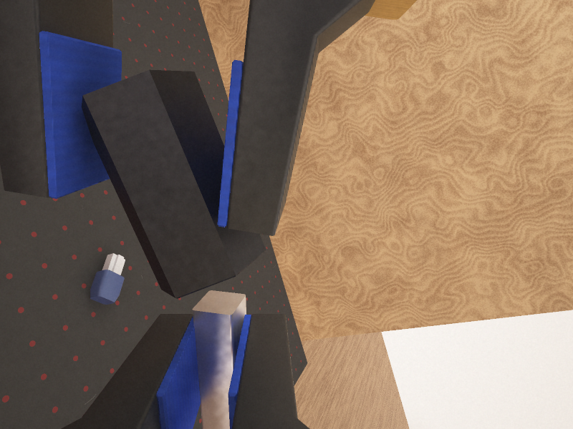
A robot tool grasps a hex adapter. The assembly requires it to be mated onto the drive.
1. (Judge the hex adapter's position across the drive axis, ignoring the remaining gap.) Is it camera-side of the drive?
Yes.
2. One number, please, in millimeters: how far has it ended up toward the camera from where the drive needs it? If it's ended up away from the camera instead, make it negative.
+6.2 mm
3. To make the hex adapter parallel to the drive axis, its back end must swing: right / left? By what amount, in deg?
right, 19°
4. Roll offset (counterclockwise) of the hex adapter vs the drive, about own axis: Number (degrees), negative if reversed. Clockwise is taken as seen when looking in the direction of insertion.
18
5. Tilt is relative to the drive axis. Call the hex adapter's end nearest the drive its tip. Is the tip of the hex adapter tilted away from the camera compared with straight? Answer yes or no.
no
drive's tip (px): (220, 301)
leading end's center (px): (214, 271)
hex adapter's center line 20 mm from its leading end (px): (174, 179)
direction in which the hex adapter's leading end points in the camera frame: [0.35, 0.92, 0.16]
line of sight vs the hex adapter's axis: 77°
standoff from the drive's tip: 10.6 mm
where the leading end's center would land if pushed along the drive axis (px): (217, 316)
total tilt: 21°
